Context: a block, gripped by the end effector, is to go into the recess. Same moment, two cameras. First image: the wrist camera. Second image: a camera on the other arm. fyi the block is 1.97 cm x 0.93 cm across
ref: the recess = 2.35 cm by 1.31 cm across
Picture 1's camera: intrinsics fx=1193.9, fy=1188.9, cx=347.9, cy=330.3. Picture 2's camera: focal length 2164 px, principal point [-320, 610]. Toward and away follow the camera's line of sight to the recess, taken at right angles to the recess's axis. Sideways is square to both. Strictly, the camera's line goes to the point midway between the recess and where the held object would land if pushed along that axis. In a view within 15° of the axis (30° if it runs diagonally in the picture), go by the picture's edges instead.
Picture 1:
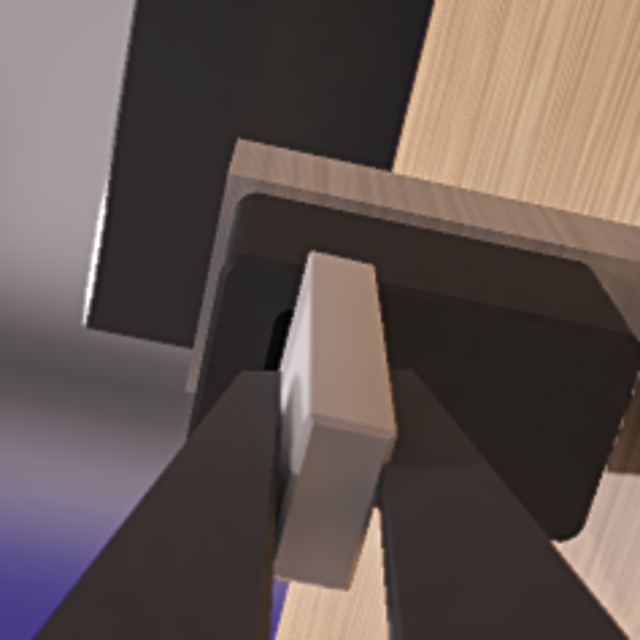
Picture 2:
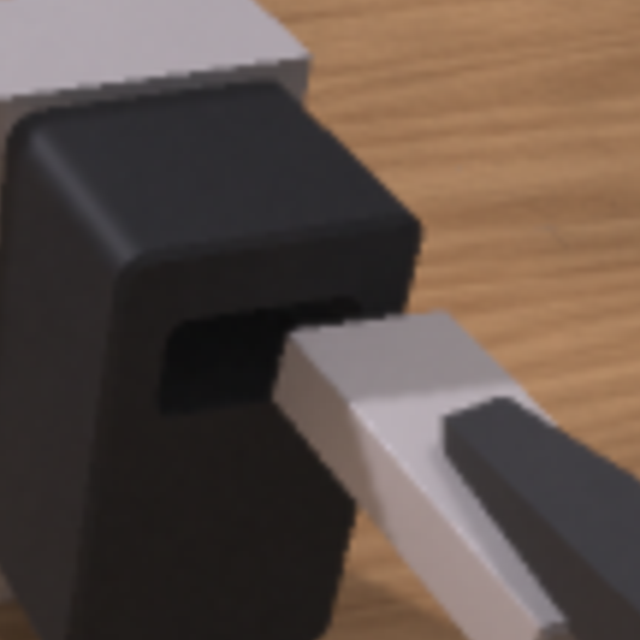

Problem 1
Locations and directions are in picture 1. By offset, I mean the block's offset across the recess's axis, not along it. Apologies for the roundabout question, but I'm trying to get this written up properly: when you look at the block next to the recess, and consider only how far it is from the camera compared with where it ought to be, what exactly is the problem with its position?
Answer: It's too close to the camera

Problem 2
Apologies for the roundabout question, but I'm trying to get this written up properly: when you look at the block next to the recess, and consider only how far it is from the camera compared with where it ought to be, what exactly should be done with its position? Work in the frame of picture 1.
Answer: Move it farther from the camera

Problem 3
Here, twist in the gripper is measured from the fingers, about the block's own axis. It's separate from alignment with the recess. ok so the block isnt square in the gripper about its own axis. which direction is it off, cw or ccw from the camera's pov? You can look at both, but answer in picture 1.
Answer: cw

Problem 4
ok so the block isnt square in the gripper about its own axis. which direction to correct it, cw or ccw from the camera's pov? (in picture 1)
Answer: ccw

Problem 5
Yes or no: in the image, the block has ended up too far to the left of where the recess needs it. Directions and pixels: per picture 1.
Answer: No

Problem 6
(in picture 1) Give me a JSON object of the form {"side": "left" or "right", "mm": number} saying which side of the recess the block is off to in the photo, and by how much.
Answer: {"side": "right", "mm": 3.0}
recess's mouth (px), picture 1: [304, 387]
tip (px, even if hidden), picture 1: [325, 320]
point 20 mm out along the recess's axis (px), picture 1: [303, 450]
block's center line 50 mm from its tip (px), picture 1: [328, 494]
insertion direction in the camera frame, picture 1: [-0.02, -0.37, 0.93]
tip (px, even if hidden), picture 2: [357, 352]
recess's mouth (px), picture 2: [258, 357]
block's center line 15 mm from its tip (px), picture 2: [423, 426]
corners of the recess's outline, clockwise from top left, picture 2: [168, 323], [364, 292], [342, 389], [153, 420]
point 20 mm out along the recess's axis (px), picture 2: [342, 459]
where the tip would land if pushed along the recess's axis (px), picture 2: [352, 346]
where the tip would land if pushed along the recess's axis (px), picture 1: [325, 316]
